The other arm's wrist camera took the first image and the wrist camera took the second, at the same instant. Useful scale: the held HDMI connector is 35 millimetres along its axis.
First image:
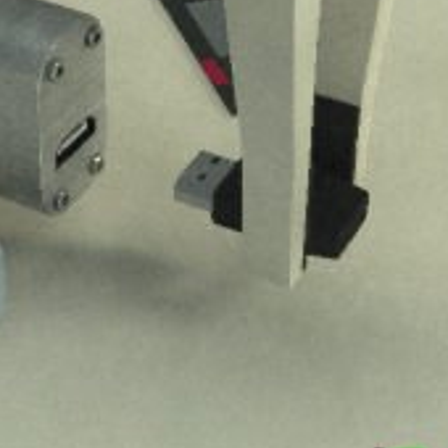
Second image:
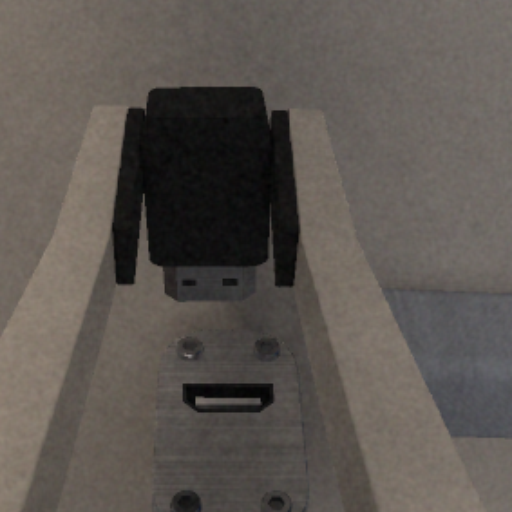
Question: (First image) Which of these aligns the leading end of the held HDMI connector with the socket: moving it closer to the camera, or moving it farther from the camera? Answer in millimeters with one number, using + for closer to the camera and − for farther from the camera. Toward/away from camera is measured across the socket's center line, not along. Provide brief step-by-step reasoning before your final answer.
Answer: The first image: leading end at [189, 171], socket at [75, 139]
The second image: leading end at [210, 292], socket at [228, 397]
Let g be the gap along the axis, d the offset away from the first image's camera, and s the offset downward in the first image
s ≈ -1.3 mm
In the first image it looks 23.2 mm out along the axis: 0.9 g + 0.44 d = 23.2
In the second image it looks -3.5 mm across the axis (right is positive): -0.79 d + 0.62 s = -3.5
Solving: g = 24.1 mm, d = 3.4 mm
So: +3.4
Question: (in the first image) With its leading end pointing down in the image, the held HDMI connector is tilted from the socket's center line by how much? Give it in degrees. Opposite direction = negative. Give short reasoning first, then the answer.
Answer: Leading end at [189, 171]
30 mm back along its center line: [328, 217]
If it were straight, that would be at [326, 218]
The difference has a component of 1.5 px up in the image
At about 5.24 px/mm, that's 1.5 / 5.24 = 0.3 mm
Its rear end leans asin(0.3 / 30) = 1° that way, so its leading end points down in the image
So: +1
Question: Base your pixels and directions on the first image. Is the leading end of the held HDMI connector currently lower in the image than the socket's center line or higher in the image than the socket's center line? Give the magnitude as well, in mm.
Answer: higher, 1.3 mm
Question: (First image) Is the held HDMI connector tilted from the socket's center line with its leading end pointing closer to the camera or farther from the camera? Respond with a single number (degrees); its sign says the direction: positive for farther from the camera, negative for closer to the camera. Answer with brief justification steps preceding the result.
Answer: Leading end at [189, 171]
30 mm back along its center line: [328, 217]
If it were straight, that would be at [326, 218]
The difference has a component of 1.7 px farther from the camera
At about 1.57 px/mm, that's 1.7 / 1.57 = 1.1 mm
Its rear end leans asin(1.1 / 30) = 2° that way, so its leading end points closer to the camera
So: -2
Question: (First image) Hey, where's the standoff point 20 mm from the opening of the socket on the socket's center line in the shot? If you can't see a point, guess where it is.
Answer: [162, 169]
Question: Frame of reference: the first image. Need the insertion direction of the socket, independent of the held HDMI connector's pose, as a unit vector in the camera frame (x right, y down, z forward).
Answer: [-0.86, -0.31, 0.40]
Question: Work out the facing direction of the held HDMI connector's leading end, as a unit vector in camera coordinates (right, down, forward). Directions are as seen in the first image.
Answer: [-0.88, -0.30, 0.36]
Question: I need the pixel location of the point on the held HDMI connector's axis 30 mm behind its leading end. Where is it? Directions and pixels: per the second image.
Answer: [206, 133]
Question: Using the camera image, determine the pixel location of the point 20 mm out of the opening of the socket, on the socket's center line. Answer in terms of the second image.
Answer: [231, 316]
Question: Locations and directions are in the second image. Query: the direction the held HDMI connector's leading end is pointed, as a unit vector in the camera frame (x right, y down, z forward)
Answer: [0.01, 0.79, 0.62]
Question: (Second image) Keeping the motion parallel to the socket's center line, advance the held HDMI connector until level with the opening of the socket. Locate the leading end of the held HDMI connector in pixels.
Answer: [208, 392]
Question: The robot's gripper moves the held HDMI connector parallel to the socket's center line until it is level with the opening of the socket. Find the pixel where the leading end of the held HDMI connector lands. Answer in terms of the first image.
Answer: [84, 135]
